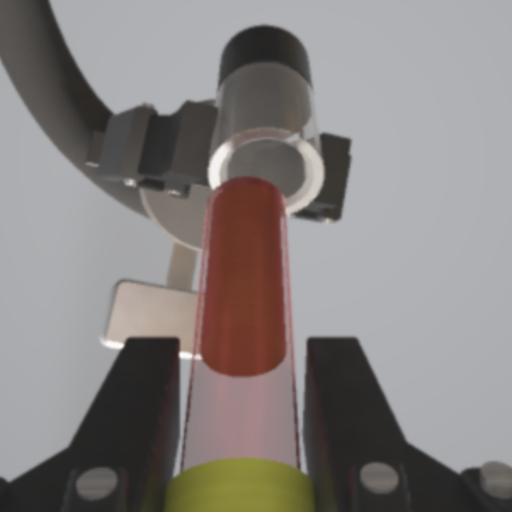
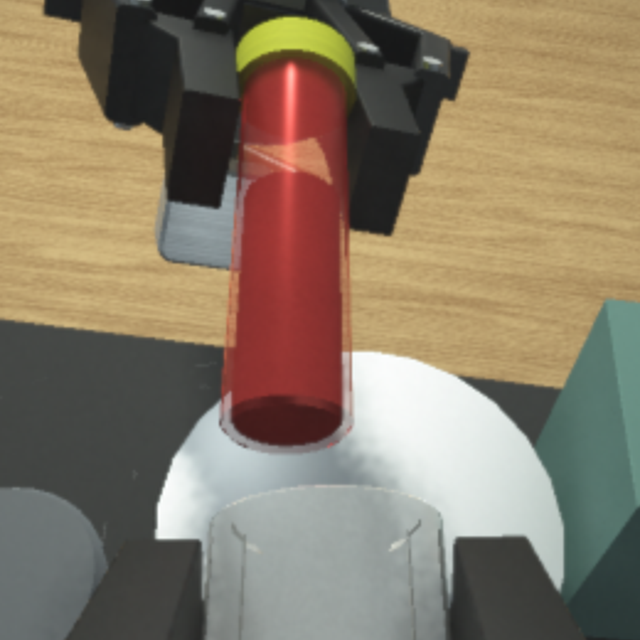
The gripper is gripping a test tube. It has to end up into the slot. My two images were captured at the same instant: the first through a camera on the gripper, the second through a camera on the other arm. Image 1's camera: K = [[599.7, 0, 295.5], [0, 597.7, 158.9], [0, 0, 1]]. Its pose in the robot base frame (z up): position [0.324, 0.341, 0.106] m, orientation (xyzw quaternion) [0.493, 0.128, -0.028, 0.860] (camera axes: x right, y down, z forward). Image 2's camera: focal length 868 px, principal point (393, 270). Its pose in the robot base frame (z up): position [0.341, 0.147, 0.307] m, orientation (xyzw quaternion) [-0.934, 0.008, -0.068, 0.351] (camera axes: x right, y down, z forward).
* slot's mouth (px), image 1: (266, 176)
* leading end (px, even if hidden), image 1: (246, 204)
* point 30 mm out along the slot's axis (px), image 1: (267, 255)
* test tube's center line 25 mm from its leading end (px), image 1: (244, 279)
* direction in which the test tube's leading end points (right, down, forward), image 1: [-0.05, -0.60, 0.80]
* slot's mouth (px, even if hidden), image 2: (326, 525)
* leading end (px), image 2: (286, 430)
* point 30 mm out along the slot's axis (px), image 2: (325, 338)
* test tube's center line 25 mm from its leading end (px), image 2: (290, 291)
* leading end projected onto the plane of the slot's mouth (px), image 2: (284, 529)
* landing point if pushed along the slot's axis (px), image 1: (247, 168)
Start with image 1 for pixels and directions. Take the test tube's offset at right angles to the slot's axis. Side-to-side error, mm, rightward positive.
-5.3 mm
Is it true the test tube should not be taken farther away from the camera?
No
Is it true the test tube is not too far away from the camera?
Yes
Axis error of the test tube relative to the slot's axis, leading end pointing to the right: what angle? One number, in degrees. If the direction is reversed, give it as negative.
0
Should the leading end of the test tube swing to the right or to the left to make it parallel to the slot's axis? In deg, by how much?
0 degrees
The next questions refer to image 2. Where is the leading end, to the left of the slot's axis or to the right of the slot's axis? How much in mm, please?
left, 5.8 mm
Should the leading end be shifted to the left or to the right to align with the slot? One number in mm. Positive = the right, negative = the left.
+5.8
